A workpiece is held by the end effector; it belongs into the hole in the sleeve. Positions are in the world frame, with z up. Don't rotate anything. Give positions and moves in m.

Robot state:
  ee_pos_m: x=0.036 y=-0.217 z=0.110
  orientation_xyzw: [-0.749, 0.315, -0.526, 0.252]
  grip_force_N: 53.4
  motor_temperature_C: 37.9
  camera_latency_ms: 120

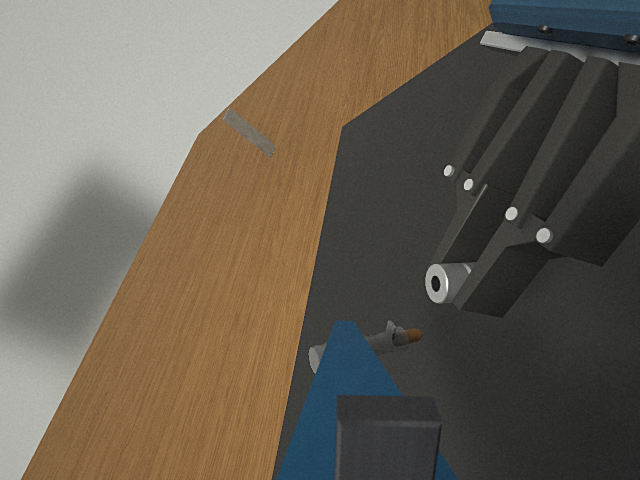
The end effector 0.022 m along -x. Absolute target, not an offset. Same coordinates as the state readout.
x=0.014 y=-0.217 z=0.110
